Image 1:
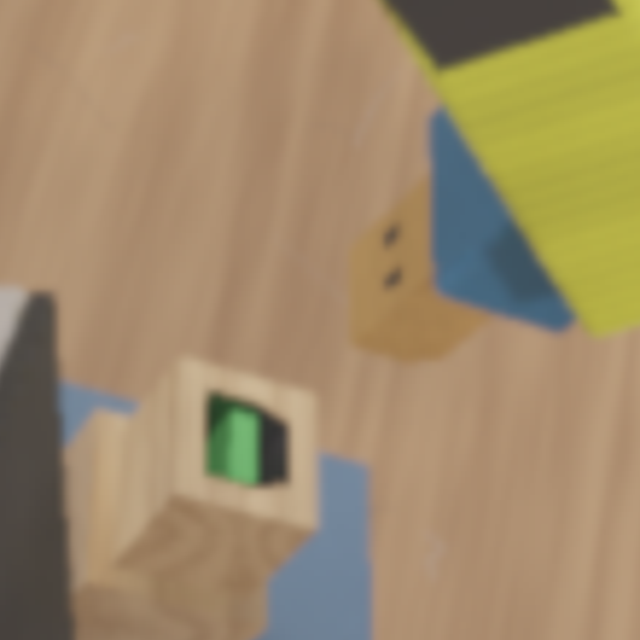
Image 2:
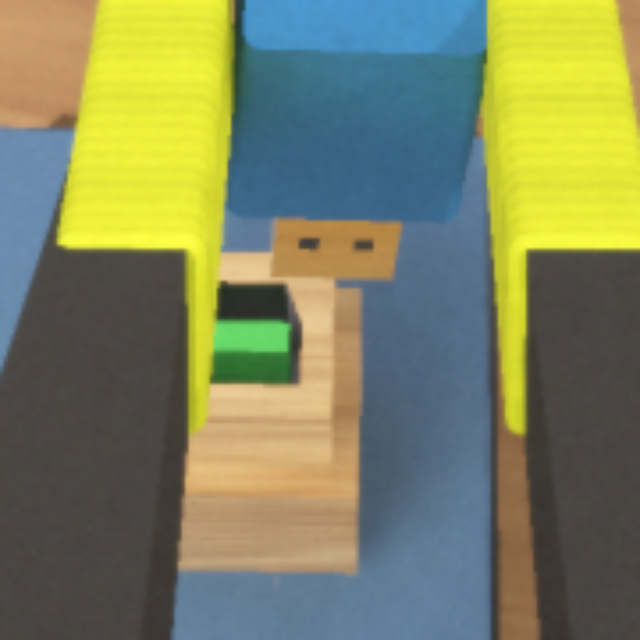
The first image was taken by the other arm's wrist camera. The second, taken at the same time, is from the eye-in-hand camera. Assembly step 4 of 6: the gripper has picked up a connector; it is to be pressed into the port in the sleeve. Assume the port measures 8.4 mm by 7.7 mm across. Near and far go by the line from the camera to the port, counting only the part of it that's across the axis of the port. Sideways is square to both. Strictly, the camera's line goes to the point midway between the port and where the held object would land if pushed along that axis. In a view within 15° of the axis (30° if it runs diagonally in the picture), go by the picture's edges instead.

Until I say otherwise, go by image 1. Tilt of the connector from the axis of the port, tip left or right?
left
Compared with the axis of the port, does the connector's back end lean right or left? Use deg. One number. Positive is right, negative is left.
+5
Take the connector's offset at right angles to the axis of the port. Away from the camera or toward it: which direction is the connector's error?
Toward the camera.
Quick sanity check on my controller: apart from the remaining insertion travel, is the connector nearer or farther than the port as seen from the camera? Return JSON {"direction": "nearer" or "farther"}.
{"direction": "nearer"}
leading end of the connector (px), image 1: (394, 312)
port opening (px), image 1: (248, 442)
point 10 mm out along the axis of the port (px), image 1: (304, 379)
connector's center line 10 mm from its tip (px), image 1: (474, 240)
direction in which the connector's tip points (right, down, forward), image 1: [-0.50, 0.59, 0.64]
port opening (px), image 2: (245, 332)
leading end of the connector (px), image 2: (331, 227)
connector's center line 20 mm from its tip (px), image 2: (350, 92)
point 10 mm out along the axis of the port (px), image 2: (241, 286)
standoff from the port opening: 28.5 mm
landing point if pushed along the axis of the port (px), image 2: (333, 367)
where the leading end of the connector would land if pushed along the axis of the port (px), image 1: (218, 506)
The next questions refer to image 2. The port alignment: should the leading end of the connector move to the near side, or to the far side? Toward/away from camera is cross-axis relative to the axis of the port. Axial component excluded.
far side
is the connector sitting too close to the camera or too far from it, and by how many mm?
too close to the camera, 3.0 mm
